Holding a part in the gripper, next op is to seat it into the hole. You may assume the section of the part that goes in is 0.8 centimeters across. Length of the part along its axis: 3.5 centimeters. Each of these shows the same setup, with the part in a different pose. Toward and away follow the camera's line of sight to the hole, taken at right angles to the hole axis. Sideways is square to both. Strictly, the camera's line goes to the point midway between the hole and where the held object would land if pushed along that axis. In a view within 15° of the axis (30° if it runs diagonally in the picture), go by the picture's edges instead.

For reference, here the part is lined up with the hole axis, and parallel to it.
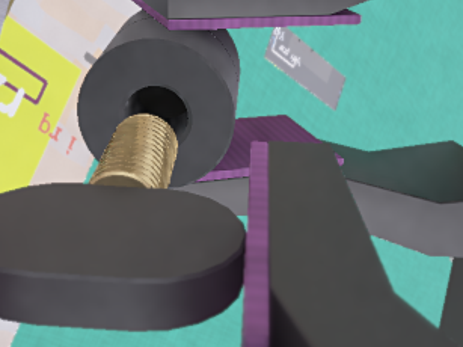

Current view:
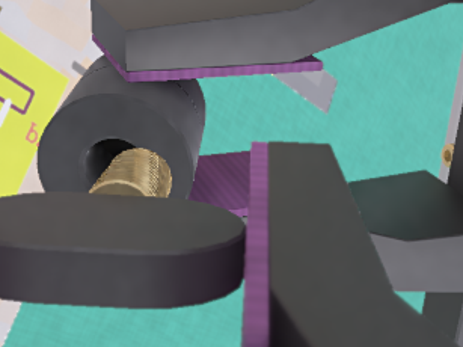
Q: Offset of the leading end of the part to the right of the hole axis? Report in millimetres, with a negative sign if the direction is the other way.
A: 3
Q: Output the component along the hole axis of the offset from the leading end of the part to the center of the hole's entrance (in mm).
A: 7
